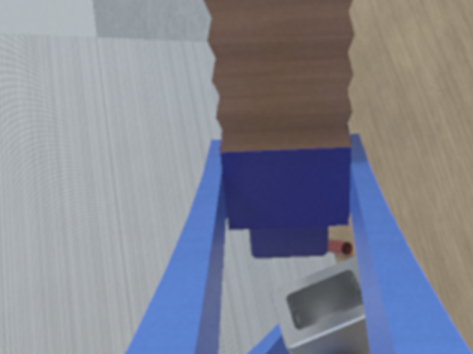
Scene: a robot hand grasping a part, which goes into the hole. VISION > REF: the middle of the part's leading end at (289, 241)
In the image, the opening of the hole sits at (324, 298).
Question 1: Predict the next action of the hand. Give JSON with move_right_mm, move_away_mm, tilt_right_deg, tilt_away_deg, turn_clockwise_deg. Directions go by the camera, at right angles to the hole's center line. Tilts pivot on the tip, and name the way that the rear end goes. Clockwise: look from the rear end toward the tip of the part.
{"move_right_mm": 2.0, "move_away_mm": -4.0, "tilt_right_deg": -16, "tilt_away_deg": -1, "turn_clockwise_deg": -12}

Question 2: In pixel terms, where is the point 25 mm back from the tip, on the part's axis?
(285, 148)

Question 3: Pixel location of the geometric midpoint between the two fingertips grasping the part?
(285, 152)

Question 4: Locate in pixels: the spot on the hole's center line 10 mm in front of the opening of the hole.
(313, 272)

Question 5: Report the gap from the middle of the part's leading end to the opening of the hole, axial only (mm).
17.8 mm

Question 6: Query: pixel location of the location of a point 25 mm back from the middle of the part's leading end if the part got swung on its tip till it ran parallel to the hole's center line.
(252, 159)

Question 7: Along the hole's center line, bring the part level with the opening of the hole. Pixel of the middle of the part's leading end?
(311, 290)
